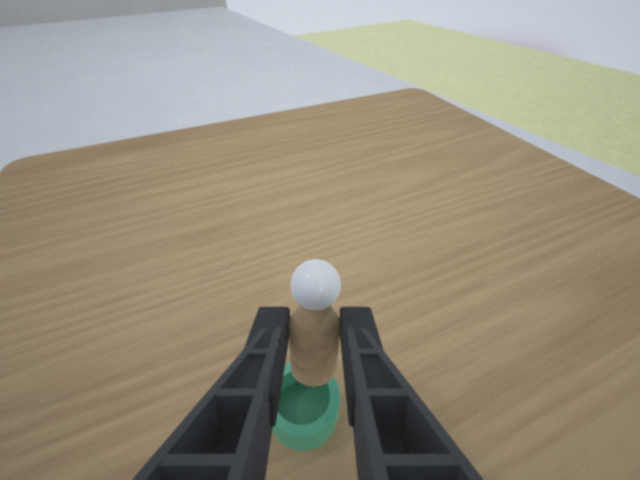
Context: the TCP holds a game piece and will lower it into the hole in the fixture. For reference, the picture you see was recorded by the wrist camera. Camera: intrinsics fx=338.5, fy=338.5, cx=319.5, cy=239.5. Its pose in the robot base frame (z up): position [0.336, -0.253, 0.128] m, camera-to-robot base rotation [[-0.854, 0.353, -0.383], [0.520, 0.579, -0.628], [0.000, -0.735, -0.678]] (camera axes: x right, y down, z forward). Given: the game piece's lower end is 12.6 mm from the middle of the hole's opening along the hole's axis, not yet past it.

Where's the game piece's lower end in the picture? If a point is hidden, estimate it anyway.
[313, 366]

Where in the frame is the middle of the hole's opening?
[302, 394]

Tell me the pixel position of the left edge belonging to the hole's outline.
[274, 397]

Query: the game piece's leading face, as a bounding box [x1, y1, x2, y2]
[292, 349, 335, 385]

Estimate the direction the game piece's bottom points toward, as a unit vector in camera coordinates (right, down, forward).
[-0.03, 0.84, 0.54]

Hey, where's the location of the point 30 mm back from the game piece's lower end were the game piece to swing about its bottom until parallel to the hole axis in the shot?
[312, 309]

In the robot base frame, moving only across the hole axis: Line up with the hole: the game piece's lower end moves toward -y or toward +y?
+y

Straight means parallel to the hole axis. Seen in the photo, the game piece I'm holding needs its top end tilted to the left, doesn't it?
Yes

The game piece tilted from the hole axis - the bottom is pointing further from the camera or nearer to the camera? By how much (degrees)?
Nearer, 10 degrees

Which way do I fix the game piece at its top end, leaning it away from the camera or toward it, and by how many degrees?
Toward the camera, 10°

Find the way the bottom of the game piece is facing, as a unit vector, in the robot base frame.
[0.11, 0.14, -0.98]

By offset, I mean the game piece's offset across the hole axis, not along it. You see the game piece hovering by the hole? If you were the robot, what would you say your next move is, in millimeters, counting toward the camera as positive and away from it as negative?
+3.2 mm

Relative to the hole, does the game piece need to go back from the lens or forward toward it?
Forward toward the lens, 3.2 mm.

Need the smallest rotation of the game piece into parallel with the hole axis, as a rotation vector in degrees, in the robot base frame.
[-8, 7, 0]
